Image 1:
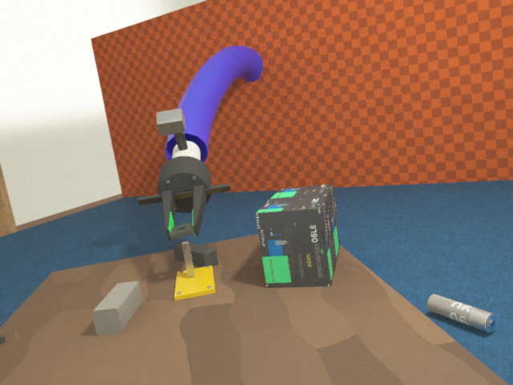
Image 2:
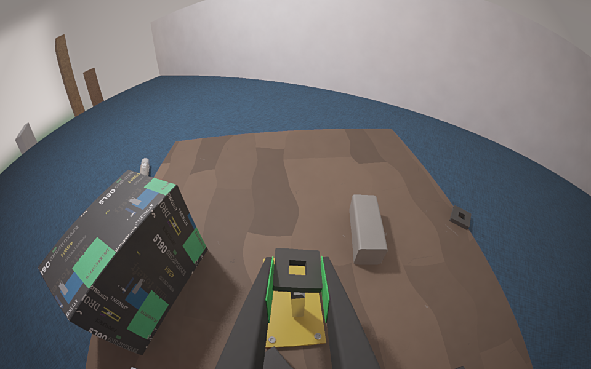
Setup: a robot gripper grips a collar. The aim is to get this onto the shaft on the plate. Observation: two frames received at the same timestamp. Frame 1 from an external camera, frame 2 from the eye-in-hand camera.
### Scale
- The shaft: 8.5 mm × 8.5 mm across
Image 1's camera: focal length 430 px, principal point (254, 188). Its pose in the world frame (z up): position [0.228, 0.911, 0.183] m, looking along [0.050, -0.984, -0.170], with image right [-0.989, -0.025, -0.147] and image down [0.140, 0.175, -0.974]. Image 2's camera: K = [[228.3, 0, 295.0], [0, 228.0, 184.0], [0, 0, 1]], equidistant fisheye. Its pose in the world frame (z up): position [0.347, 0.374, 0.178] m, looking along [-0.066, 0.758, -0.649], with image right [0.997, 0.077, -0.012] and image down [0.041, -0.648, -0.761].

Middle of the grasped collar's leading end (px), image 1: (182, 233)
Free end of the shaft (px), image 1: (185, 241)
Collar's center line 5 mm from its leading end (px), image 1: (181, 229)
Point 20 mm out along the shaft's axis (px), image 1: (182, 224)
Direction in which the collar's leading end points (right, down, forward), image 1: [0.26, 0.93, 0.27]
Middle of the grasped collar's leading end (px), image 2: (296, 272)
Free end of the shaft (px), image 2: (297, 291)
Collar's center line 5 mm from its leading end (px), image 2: (297, 268)
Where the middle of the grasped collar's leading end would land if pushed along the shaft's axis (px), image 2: (296, 281)
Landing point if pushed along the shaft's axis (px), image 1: (184, 242)
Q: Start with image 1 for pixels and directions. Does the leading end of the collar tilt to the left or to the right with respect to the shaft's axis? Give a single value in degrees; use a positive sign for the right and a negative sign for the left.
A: +8
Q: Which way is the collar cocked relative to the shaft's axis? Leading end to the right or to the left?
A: Right
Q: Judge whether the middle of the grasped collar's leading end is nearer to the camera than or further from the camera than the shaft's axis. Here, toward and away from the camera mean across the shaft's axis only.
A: Nearer
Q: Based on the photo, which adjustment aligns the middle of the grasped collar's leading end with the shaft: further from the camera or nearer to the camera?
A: Further
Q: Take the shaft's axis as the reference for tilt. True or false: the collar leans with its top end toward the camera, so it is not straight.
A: True
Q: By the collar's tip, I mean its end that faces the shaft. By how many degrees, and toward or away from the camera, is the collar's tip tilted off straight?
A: 5 degrees, away from the camera.
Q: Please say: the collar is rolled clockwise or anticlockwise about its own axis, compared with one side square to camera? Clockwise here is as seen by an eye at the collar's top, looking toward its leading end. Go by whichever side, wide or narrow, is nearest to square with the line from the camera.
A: Clockwise
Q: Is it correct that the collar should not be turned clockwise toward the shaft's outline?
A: Yes
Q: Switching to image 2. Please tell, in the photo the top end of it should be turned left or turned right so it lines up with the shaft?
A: left
